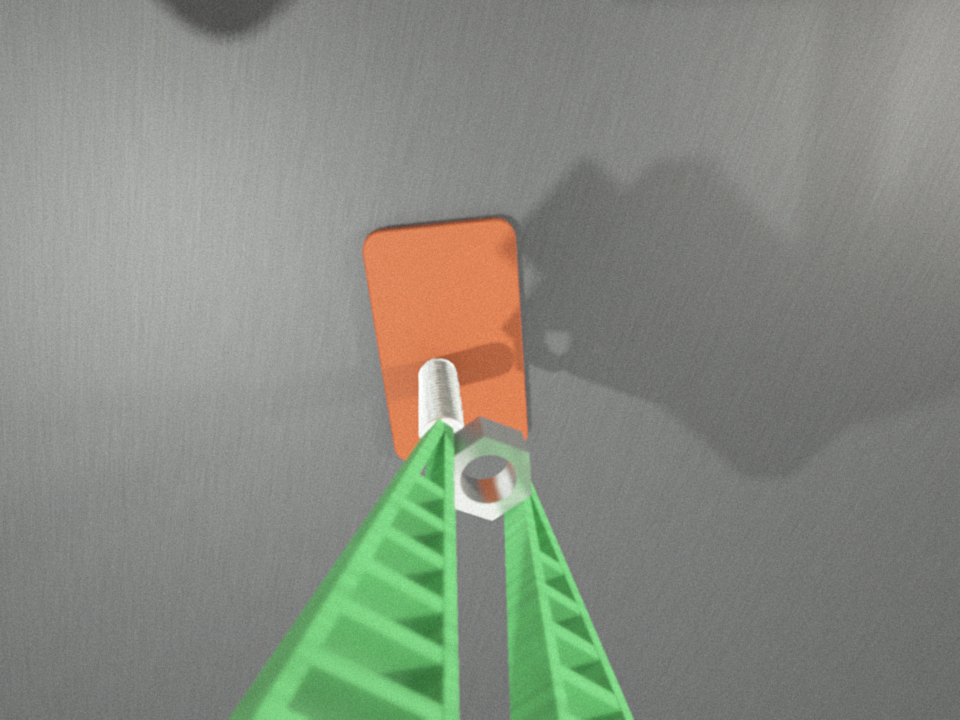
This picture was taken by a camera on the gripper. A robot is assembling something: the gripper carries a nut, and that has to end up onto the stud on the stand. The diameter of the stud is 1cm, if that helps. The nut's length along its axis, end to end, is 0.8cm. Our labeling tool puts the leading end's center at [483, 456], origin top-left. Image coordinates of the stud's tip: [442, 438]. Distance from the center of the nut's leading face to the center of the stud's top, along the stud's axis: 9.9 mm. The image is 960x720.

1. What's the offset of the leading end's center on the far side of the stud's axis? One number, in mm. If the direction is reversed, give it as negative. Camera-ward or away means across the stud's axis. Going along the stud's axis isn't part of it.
-0.5
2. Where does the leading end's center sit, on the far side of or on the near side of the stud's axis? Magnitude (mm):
near side, 0.5 mm
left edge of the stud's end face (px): [420, 441]
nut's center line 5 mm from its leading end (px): [486, 469]
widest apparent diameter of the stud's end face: 45 px
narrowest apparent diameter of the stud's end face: 39 px
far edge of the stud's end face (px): [445, 457]
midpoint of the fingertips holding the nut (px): [479, 457]
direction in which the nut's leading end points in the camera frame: [-0.11, -0.38, 0.92]
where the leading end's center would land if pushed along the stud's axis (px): [478, 431]
